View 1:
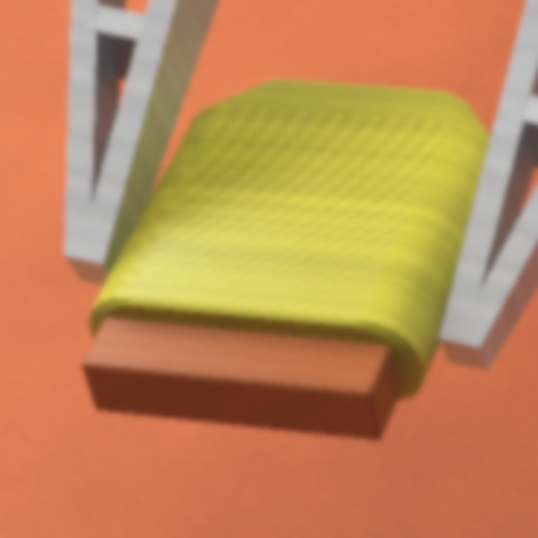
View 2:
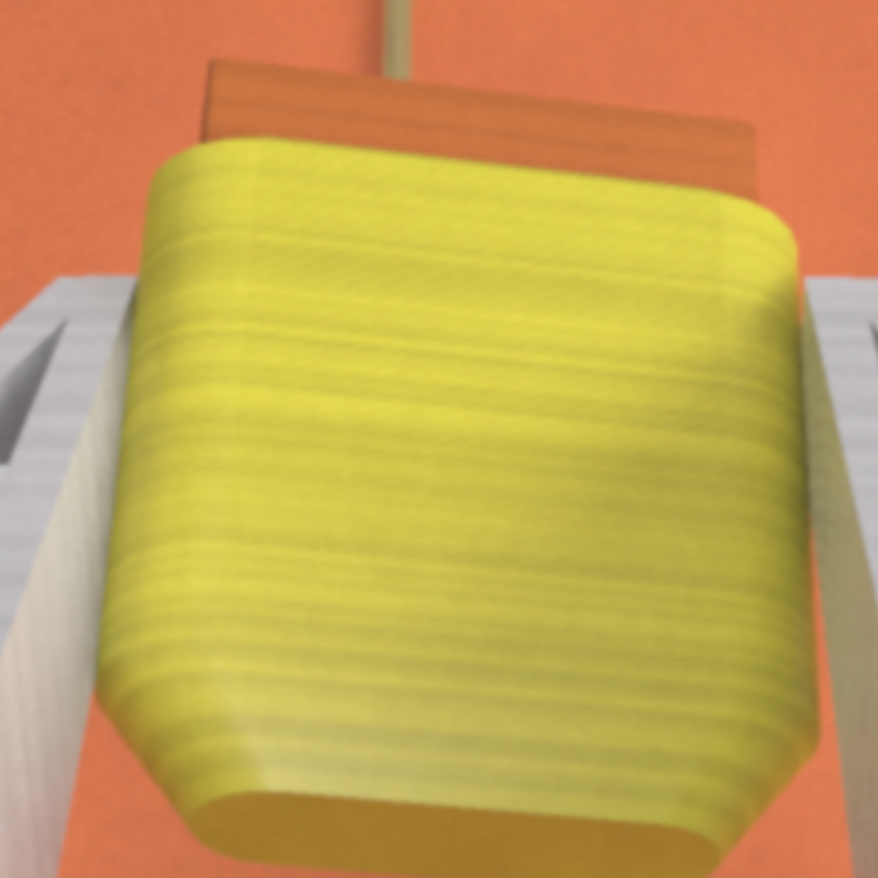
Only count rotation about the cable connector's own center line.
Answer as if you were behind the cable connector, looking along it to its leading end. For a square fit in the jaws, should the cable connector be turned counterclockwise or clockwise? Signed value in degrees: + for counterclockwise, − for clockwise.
10.1
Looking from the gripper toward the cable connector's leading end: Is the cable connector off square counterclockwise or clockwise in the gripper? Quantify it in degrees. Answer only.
10.1° clockwise
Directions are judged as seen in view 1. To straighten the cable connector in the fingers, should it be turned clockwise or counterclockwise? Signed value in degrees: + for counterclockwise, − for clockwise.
-10.1
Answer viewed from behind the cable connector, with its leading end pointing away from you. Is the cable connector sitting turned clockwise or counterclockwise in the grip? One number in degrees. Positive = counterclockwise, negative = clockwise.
-10.1
